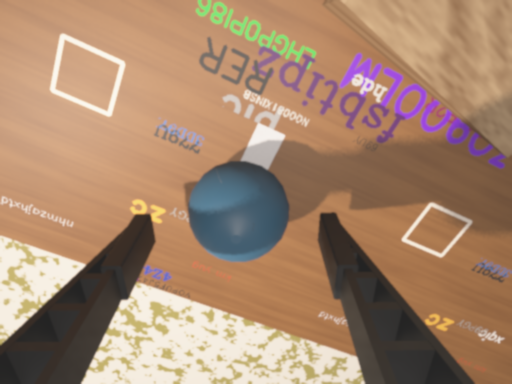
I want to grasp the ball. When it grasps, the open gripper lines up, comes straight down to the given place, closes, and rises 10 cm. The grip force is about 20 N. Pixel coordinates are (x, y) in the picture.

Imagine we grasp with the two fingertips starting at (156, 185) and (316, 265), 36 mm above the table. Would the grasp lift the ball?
No.
